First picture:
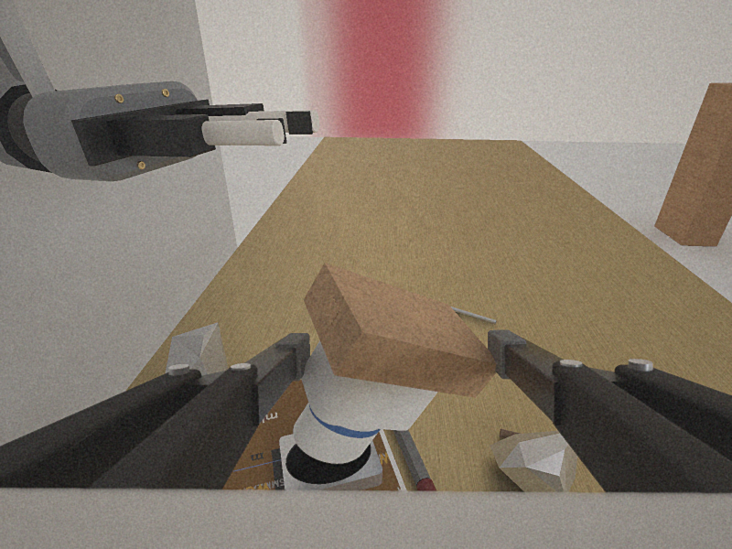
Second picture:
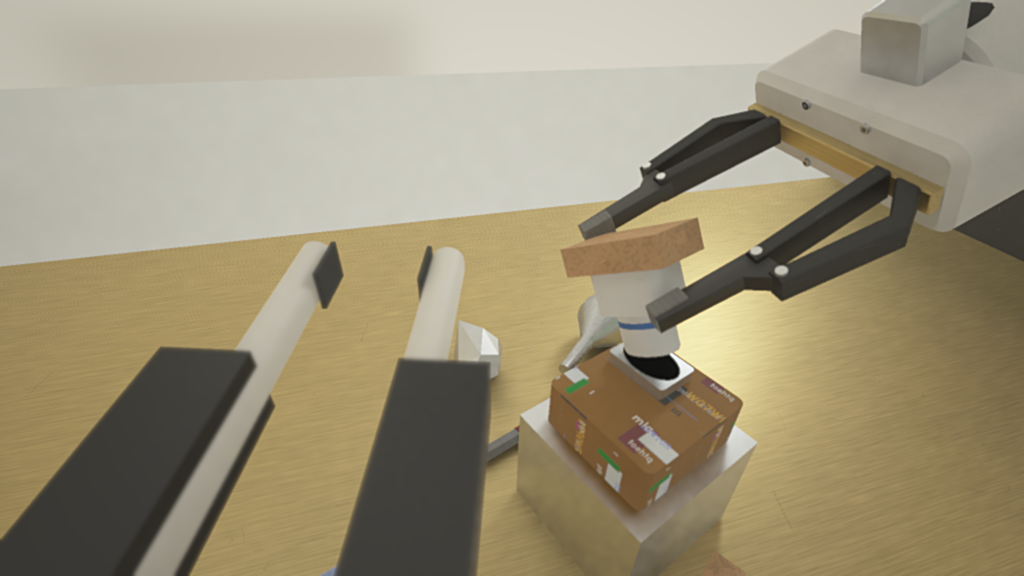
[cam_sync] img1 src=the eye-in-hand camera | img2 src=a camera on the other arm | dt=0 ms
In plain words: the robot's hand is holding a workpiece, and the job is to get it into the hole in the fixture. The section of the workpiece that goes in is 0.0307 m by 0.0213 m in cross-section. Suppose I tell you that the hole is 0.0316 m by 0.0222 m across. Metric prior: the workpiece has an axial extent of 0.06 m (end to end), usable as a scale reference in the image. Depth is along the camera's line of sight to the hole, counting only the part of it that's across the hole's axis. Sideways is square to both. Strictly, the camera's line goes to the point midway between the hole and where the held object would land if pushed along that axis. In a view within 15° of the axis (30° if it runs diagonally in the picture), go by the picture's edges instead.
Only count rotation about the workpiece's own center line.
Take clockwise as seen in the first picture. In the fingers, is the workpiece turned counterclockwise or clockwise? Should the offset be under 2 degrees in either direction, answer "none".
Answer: Counterclockwise
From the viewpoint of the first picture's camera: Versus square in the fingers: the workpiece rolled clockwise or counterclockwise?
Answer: Counterclockwise
